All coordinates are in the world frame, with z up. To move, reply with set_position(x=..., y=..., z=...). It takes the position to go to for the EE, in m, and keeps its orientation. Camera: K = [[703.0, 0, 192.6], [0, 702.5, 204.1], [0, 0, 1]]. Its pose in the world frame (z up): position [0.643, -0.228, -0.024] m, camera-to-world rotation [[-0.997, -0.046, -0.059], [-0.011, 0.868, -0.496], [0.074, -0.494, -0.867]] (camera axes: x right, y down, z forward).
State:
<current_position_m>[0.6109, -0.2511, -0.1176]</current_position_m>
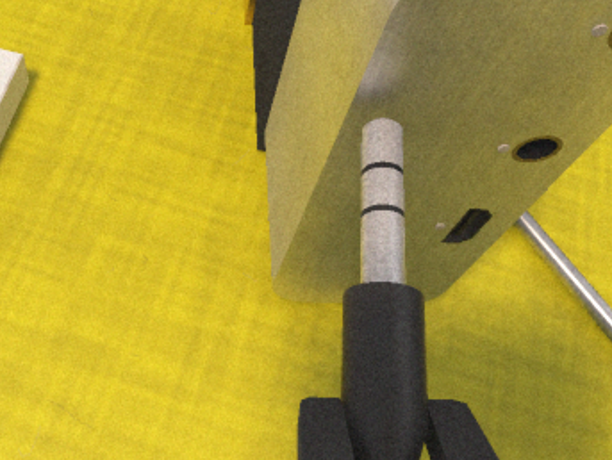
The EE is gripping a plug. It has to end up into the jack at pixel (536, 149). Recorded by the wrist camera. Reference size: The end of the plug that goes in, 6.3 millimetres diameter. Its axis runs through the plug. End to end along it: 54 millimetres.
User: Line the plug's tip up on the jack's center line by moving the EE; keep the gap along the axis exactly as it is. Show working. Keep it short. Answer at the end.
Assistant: Now at [0.6109, -0.2511, -0.1176]
Move by [-0.0311, 0.0000, -0.0084]
x: 0.6109 - 0.0311 = 0.5798
y: -0.2511 + 0.0000 = -0.2511
z: -0.1176 - 0.0084 = -0.1260
=> set_position(x=0.5798, y=-0.2511, z=-0.1260)
